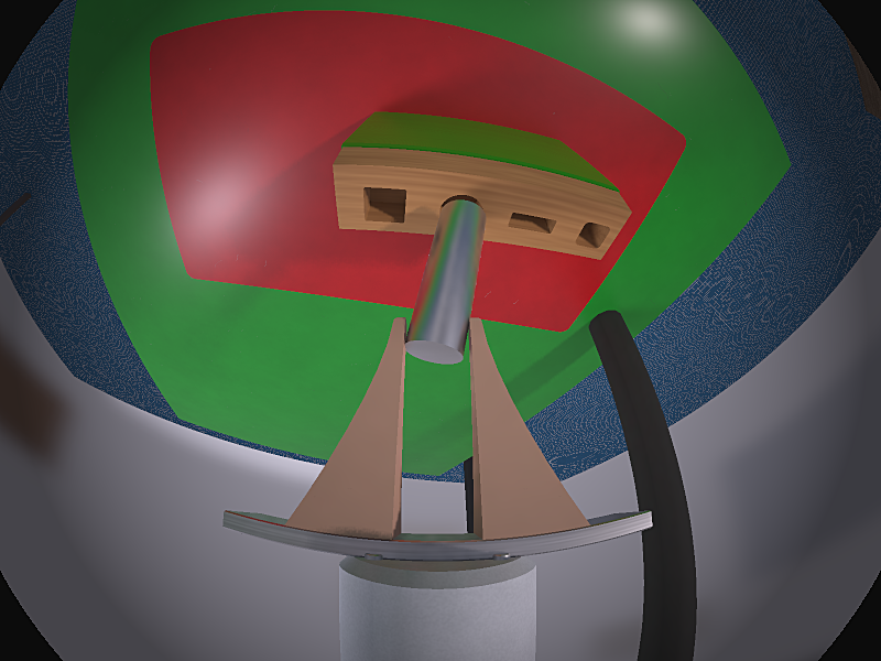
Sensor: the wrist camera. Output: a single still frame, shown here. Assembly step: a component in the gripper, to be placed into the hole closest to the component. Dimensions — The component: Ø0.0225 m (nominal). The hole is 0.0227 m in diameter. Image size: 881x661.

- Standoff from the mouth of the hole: 10 mm
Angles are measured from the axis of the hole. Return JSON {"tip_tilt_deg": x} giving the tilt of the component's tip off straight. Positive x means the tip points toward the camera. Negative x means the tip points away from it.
{"tip_tilt_deg": 6}
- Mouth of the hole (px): (461, 212)
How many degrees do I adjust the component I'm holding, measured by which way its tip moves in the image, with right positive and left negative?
-12°
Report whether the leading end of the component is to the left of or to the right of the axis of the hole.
Right
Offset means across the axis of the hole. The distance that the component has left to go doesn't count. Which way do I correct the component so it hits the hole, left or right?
left
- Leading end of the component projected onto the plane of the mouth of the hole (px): (462, 205)
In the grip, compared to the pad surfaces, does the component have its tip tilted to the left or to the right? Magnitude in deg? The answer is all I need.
11° right
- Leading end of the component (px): (463, 217)
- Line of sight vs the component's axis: 45°
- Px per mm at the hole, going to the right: 1.9
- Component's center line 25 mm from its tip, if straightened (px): (466, 251)
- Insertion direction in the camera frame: [0.00, -0.85, 0.53]
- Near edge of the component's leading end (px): (461, 199)
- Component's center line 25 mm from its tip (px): (454, 255)
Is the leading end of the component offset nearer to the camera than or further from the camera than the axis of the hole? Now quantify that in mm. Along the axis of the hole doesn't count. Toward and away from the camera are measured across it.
5 mm nearer
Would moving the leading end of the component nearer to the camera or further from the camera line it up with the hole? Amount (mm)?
5 mm further
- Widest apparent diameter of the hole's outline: 43 px
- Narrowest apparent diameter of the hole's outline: 34 px
